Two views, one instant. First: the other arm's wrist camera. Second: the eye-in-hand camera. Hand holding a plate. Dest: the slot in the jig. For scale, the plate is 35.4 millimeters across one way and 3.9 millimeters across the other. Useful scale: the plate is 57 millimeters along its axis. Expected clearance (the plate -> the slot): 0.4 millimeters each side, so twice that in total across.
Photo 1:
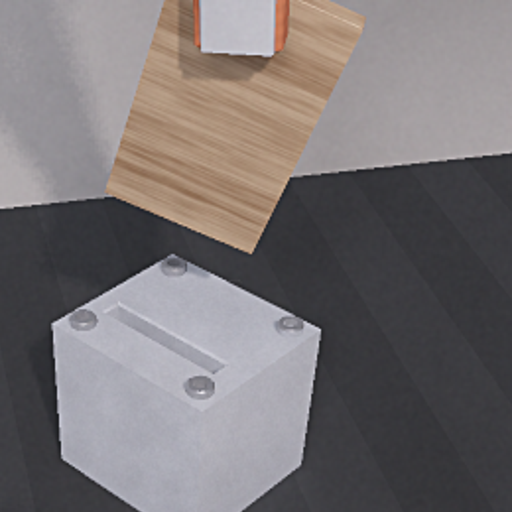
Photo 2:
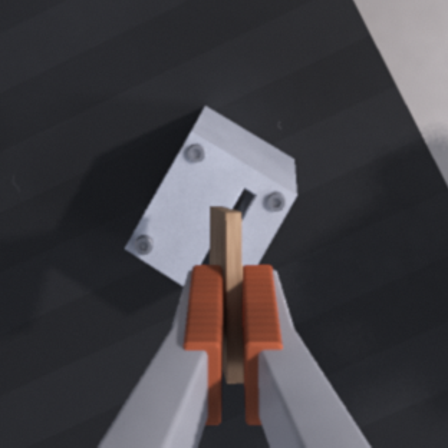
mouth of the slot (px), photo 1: (164, 336)
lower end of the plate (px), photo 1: (180, 218)
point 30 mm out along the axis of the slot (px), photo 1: (166, 224)
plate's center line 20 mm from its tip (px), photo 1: (208, 147)
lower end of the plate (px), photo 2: (215, 266)
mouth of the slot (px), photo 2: (224, 235)
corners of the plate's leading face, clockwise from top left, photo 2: (209, 205), (221, 205), (222, 330), (209, 330)
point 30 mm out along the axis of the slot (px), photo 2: (216, 273)
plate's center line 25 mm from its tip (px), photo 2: (222, 276)
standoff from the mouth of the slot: 31.9 mm
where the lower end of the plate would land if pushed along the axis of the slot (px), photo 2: (224, 226)
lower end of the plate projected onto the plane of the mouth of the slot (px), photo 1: (176, 337)
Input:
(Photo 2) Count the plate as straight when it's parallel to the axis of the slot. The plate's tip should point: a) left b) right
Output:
b
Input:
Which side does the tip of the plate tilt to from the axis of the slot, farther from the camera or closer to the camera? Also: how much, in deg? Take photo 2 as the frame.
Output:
20° farther
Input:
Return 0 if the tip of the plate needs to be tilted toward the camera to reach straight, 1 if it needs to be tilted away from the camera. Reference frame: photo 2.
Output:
0
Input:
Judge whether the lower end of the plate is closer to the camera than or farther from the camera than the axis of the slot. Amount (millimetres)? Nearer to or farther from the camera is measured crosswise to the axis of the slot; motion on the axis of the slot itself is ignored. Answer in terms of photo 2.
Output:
3.1 mm closer
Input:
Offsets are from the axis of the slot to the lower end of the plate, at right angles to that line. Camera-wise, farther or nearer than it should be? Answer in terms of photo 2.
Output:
Nearer
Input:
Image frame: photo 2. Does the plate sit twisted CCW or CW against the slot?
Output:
It sits twisted 30° CCW.
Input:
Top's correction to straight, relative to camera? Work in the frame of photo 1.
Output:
14° away from the camera.
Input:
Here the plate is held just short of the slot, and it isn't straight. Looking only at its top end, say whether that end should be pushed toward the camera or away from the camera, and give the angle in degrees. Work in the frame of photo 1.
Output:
Away from the camera, 14°
